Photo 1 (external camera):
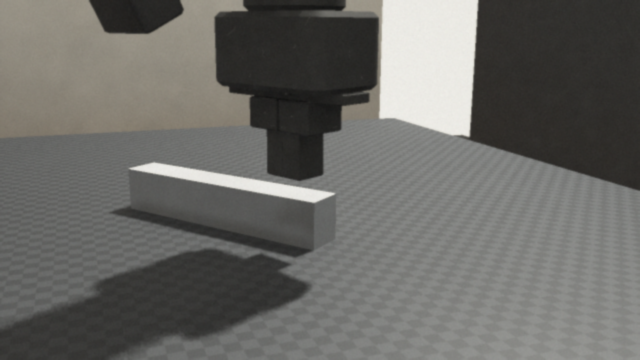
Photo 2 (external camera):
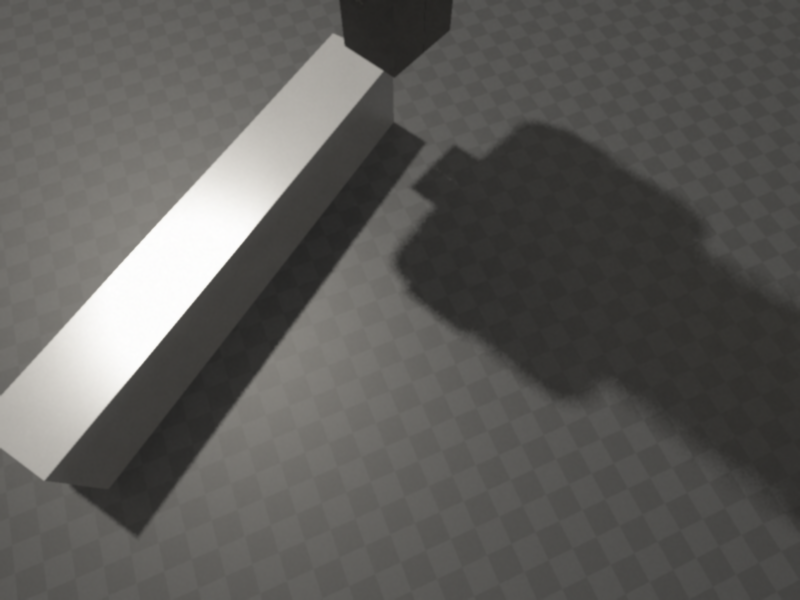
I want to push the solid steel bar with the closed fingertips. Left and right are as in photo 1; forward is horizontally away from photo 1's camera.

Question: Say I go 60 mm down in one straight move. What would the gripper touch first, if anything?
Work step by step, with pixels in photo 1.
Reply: Path of the gripper's tip: [295, 174] to [295, 265]
Height above the table: 50 mm to -10 mm
After 19 mm, a finger hits the solid steel bar at [287, 198].
Answer: The solid steel bar
